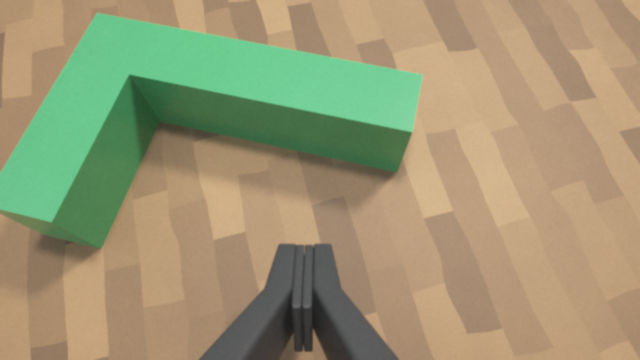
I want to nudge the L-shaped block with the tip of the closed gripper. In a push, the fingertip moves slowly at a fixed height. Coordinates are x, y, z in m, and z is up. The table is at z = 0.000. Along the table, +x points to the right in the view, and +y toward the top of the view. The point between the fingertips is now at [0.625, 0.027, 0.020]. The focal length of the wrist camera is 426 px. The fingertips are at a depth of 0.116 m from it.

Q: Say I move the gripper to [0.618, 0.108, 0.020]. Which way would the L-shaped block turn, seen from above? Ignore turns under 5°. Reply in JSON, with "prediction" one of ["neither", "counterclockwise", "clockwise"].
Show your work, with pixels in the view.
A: The push goes from [305, 266] to [288, 37].
In the view, it goes mostly up.
The center of mass is at [200, 112]. Projected to the push's height, it's at [195, 101].
The push's line passes right of the center of mass.
Pushing up, right of the center of mass, turns it counterclockwise.
Answer: {"prediction": "counterclockwise"}

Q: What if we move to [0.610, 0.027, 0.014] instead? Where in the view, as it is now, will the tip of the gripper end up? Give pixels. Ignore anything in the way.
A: [251, 271]

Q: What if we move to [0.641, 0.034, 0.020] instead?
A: [361, 241]

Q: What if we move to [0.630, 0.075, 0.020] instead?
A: [323, 118]
